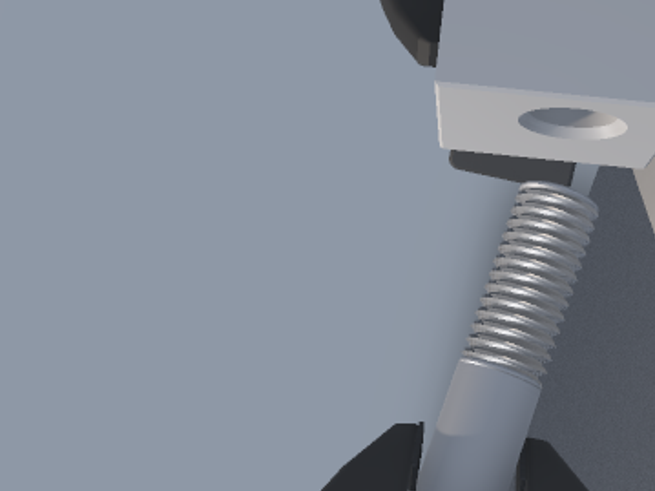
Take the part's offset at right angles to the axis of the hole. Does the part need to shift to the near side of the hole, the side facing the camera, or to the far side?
far
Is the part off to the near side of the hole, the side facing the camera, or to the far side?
near
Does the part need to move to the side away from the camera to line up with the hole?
Yes
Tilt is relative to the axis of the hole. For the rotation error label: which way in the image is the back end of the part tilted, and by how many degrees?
Left, 13°
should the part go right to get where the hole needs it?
yes
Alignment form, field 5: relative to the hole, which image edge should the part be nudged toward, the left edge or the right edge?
Right edge
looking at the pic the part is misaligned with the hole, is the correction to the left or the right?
to the right
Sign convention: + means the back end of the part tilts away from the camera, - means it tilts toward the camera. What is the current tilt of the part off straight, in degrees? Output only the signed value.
-5
